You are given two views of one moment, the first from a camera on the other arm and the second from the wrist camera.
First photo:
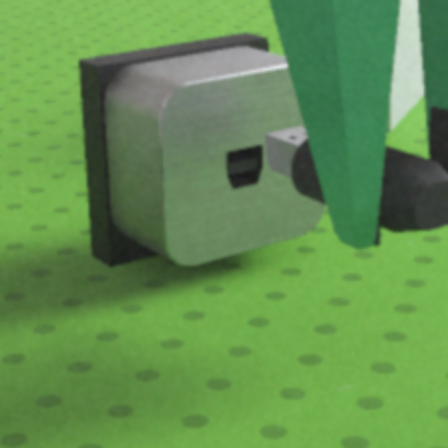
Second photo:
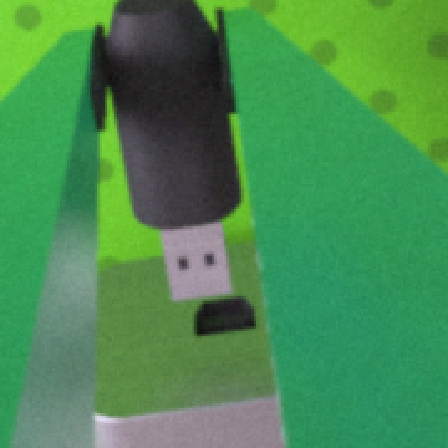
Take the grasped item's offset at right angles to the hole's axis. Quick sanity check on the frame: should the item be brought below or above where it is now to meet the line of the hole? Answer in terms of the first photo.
Below
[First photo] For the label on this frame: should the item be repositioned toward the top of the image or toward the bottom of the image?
Bottom
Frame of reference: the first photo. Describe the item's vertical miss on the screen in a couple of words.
Too far up
